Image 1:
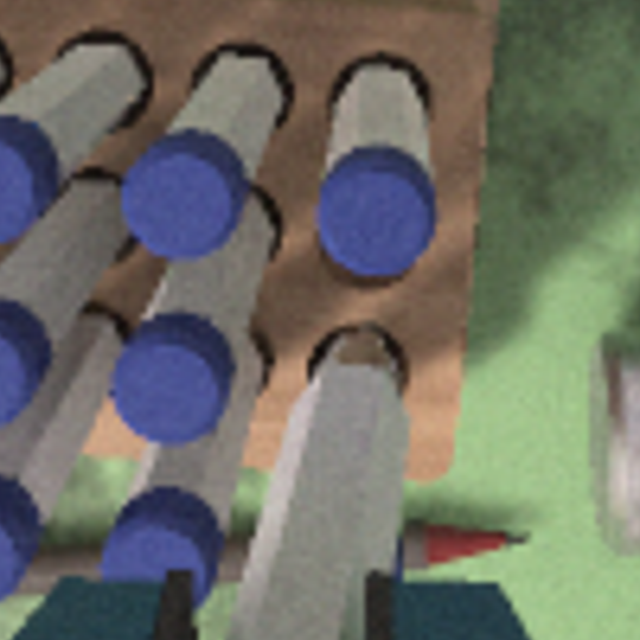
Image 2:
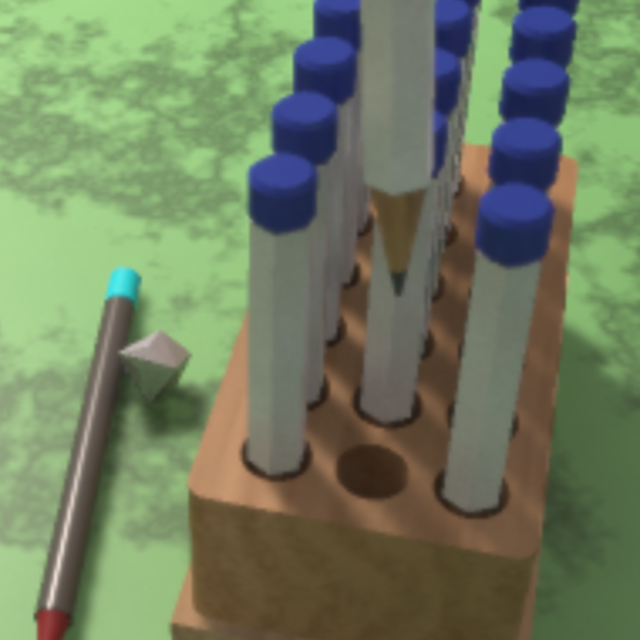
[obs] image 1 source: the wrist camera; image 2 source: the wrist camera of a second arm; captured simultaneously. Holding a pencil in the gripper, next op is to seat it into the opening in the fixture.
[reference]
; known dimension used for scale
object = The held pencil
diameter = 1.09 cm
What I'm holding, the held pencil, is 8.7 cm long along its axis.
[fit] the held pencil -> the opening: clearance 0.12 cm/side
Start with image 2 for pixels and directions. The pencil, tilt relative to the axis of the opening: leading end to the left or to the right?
Right
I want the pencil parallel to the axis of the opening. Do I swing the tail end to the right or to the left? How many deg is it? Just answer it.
Right, 4.2°
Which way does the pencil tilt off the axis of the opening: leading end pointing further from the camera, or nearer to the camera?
Nearer
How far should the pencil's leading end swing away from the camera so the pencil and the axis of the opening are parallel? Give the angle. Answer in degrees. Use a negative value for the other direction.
3.7
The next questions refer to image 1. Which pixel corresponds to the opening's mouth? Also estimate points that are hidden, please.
x=369, y=240
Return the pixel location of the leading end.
x=370, y=325
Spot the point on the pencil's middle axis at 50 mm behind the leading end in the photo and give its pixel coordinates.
x=321, y=558
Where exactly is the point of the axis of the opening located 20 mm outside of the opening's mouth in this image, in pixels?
x=367, y=280
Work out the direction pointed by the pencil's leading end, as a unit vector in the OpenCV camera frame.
[0.07, -0.24, 0.97]
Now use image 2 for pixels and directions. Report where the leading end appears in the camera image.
x=398, y=294
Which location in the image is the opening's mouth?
x=372, y=471
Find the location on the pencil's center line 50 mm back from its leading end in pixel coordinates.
x=398, y=9
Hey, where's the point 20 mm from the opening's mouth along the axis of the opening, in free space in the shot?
x=379, y=394
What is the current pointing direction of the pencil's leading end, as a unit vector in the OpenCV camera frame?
[0.11, 0.80, 0.59]
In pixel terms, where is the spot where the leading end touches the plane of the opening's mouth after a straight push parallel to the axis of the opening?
x=380, y=475
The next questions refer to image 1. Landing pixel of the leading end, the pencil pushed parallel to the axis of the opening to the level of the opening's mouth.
x=374, y=228
